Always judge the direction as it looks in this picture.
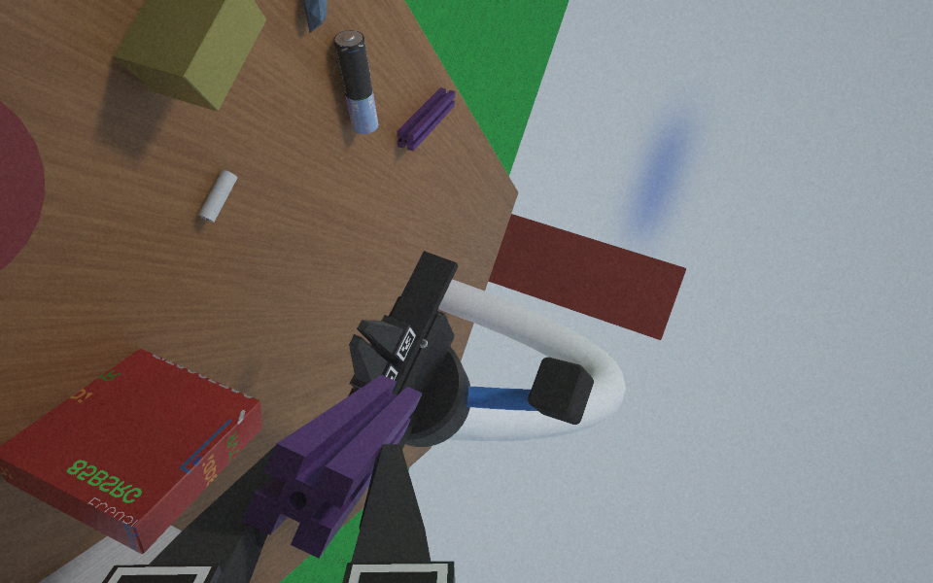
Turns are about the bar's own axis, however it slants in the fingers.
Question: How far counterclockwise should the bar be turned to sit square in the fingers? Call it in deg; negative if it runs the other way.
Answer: +25

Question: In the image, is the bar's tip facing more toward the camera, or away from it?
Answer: away

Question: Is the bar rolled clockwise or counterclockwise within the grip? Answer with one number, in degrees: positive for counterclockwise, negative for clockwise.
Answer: -25
